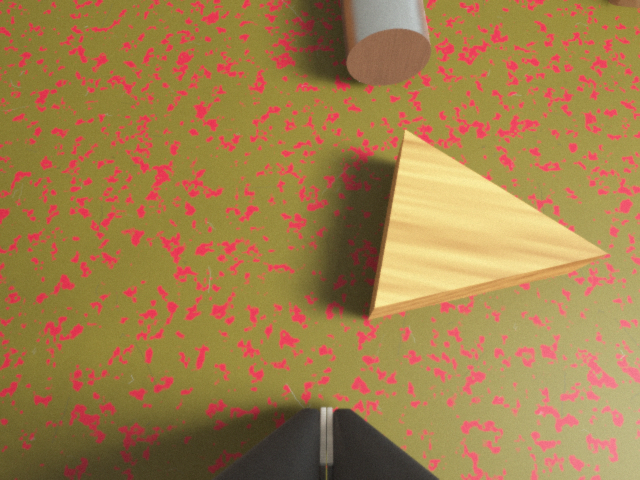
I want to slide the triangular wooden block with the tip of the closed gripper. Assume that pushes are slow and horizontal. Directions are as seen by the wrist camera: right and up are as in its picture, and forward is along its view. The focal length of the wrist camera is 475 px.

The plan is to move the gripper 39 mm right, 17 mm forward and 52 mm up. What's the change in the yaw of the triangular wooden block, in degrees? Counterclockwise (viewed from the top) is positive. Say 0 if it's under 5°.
-16
